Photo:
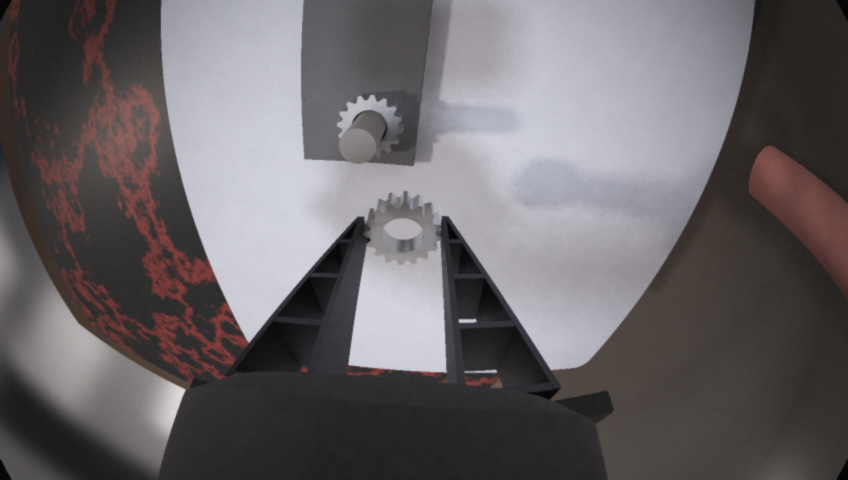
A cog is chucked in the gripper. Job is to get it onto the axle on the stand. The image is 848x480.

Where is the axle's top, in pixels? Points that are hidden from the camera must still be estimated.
(357, 146)
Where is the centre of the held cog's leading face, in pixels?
(403, 223)
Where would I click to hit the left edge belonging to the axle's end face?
(339, 142)
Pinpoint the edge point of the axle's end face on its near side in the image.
(361, 129)
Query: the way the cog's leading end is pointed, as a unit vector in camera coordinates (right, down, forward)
[-0.03, -0.61, 0.79]
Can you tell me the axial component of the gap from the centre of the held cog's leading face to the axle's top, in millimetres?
2.5 mm
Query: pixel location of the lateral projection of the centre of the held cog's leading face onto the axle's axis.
(355, 148)
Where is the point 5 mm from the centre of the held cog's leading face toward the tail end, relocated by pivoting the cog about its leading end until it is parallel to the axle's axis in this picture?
(402, 231)
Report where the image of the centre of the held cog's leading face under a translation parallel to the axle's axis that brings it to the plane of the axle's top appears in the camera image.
(403, 220)
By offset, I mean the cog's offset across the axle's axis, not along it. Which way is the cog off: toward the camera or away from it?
Away from the camera, 24.8 mm.
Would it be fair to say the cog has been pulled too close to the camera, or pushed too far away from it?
pushed
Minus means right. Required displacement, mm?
23.9 mm
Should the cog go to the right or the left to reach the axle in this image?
The left
